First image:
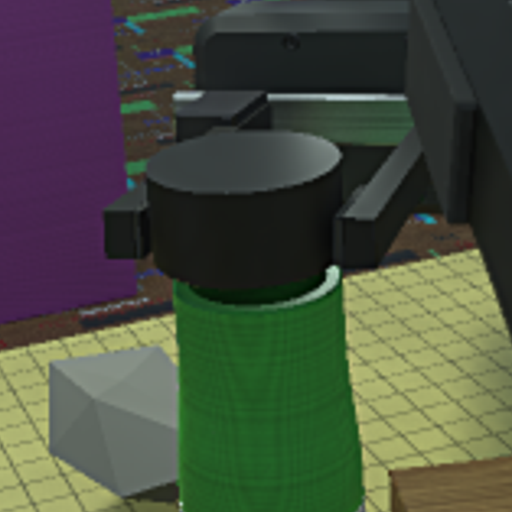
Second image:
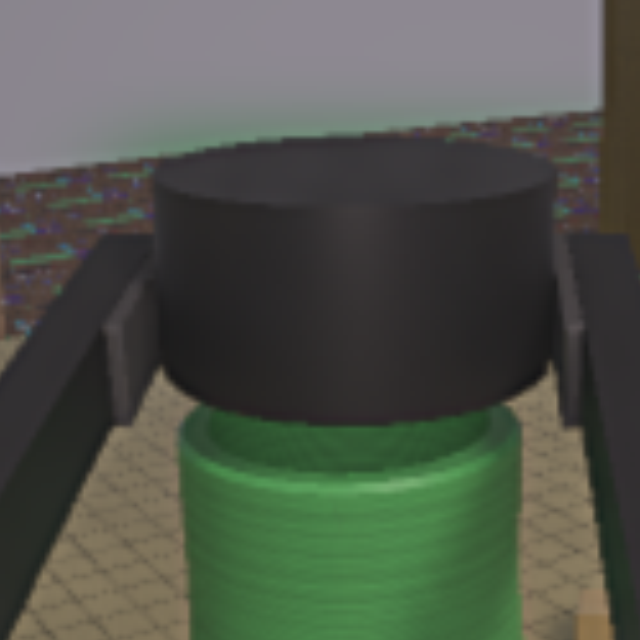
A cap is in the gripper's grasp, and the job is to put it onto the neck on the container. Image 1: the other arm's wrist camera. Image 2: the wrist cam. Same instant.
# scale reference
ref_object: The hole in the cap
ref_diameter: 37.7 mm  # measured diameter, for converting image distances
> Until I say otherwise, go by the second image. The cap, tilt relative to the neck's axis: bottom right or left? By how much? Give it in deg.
Left, 0.5 degrees
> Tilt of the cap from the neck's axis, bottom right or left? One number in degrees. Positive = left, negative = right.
0.5
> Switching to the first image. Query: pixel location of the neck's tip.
(257, 277)
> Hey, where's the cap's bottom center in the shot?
(249, 252)
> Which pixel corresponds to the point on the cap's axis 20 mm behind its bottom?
(242, 161)
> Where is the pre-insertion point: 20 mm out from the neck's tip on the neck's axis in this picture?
(250, 188)
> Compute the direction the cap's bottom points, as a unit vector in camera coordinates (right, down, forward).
[0.08, 0.96, 0.26]
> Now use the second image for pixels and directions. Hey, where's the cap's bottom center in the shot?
(356, 358)
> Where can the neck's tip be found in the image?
(348, 419)
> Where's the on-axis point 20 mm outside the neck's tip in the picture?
(343, 232)
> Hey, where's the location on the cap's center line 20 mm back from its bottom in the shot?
(354, 169)
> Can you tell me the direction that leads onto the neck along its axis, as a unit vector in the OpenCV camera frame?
[0.00, 0.97, 0.26]
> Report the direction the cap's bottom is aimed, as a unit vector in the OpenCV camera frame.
[-0.01, 0.96, 0.27]
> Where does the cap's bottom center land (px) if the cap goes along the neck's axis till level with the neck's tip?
(357, 415)
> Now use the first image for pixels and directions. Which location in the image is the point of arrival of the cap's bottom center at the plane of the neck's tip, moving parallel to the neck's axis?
(251, 279)
